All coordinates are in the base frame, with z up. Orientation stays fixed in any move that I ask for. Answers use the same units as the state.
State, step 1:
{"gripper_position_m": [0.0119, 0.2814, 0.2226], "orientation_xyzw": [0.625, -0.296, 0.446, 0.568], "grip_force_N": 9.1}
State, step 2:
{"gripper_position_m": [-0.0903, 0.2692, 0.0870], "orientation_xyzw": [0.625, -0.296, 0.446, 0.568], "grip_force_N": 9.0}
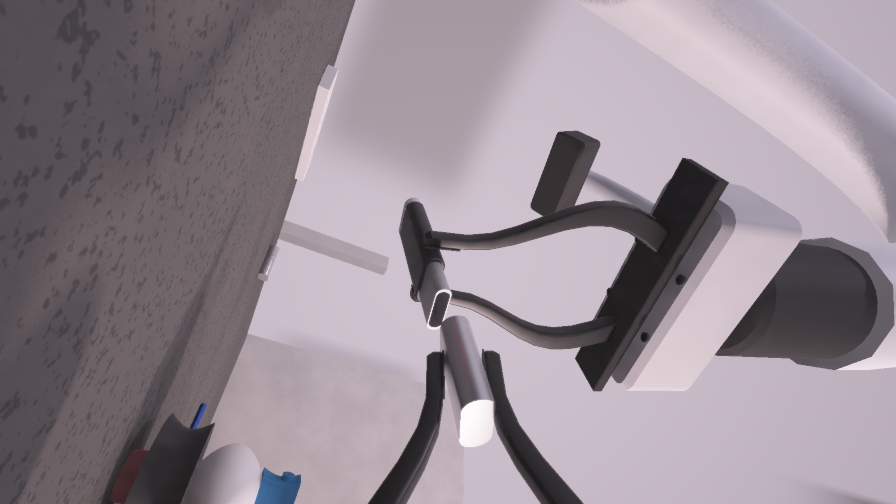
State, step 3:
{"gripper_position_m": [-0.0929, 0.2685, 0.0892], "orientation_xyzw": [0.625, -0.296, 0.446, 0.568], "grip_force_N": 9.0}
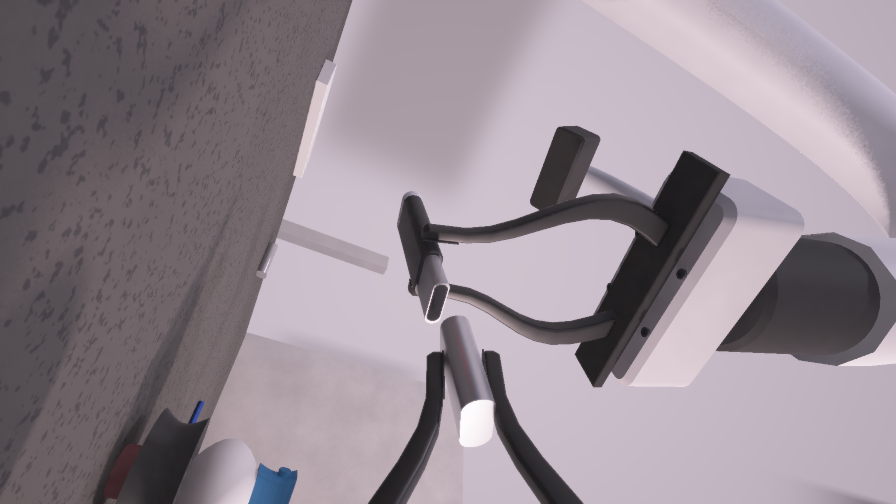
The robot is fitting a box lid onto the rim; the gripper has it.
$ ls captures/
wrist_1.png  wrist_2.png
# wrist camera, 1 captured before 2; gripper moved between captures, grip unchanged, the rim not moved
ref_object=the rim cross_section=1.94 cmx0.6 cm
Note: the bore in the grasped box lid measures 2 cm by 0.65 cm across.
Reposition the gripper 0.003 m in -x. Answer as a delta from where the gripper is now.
[-0.0030, 0.0000, 0.0000]
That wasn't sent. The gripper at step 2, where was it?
[-0.0903, 0.2692, 0.0870]
